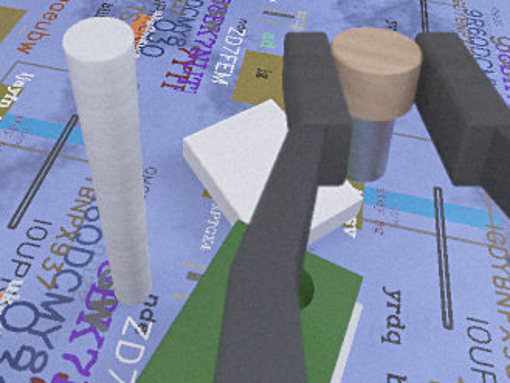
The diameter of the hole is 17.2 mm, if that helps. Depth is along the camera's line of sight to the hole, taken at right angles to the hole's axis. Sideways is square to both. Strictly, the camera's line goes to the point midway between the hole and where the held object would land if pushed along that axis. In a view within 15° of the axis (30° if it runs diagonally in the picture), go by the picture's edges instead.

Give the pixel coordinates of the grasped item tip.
(357, 169)
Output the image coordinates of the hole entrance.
(284, 284)
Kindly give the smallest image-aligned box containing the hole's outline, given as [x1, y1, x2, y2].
[254, 258, 314, 311]
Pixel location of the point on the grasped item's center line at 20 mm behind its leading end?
(366, 108)
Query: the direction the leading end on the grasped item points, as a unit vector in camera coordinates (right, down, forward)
[0.00, 0.87, 0.50]
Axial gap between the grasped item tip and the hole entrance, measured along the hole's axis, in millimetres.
34.6 mm
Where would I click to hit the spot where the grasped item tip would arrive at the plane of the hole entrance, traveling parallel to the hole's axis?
(329, 254)
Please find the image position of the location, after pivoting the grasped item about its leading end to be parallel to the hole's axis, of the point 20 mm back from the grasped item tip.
(377, 109)
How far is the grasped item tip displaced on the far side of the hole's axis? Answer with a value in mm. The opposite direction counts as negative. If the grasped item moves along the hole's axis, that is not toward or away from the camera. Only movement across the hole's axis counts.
15.9
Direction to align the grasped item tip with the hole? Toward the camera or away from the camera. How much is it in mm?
15.9 mm toward
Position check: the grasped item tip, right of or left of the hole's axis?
right
